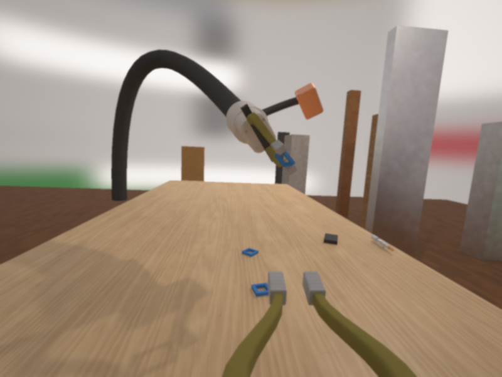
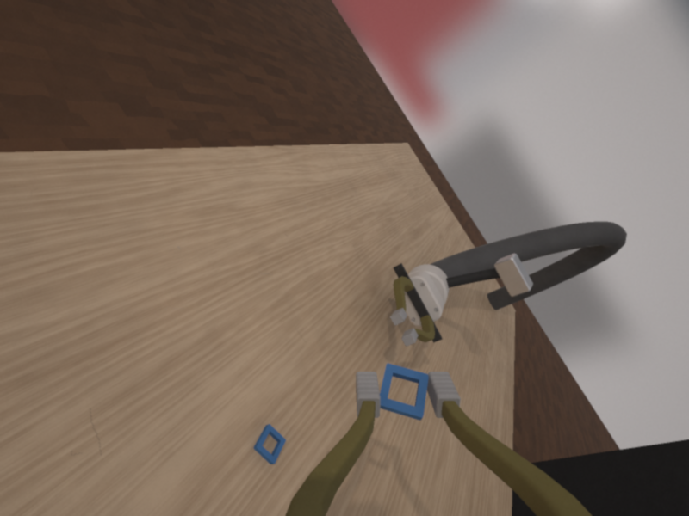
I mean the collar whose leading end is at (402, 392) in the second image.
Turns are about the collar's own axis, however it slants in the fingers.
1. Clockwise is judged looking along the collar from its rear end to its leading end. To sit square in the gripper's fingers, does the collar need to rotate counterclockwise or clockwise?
counterclockwise

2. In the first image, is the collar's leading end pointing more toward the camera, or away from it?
toward

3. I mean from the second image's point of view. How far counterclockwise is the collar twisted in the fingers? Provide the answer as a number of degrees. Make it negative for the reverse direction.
-16
